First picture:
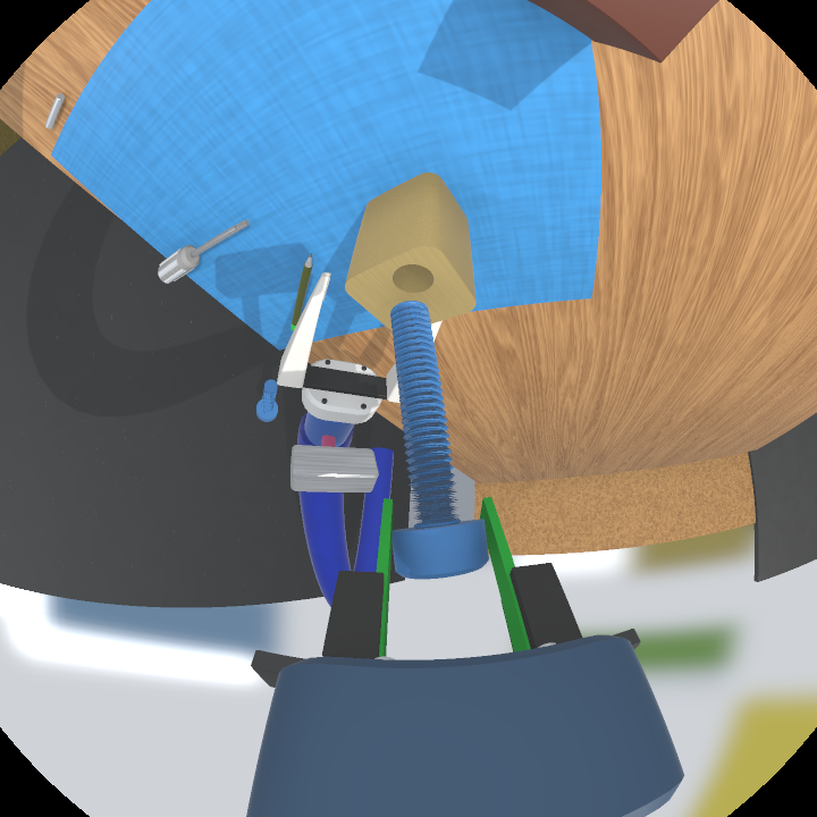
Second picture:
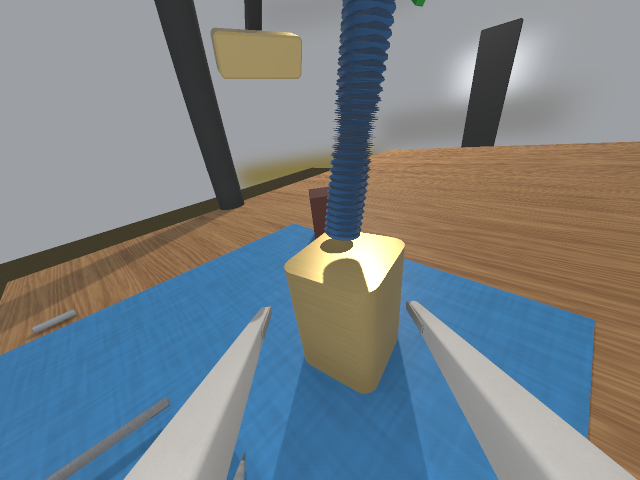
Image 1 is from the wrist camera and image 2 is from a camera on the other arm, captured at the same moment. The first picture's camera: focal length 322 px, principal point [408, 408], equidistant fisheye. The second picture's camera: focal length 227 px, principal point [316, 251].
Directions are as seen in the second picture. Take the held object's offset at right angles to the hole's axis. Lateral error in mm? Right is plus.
3.7 mm

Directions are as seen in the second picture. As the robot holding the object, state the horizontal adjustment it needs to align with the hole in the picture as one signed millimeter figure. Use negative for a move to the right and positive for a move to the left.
+3.7 mm

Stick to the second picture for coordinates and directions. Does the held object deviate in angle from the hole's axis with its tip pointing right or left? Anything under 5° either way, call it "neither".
left

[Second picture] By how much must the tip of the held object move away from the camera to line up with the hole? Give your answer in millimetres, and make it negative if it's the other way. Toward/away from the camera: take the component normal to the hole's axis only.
10.4

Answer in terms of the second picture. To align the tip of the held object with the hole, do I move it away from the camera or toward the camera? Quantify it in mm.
away, 10.4 mm

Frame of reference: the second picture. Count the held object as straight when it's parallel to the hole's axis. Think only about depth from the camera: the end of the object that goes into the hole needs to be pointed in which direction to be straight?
Away from the camera

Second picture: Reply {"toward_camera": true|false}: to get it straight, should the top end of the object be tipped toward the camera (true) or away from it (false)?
{"toward_camera": true}
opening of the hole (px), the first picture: [413, 279]
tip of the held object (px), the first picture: [409, 311]
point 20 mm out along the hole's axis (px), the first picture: [410, 309]
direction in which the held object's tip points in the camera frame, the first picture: [-0.11, -0.94, 0.32]
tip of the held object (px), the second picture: [342, 233]
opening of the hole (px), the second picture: [336, 245]
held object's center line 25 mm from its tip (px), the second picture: [347, 187]
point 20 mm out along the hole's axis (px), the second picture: [334, 214]
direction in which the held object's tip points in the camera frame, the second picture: [-0.05, 0.88, 0.47]
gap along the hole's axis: 12.4 mm
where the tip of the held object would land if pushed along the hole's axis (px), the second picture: [343, 253]
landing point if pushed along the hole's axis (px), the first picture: [410, 293]
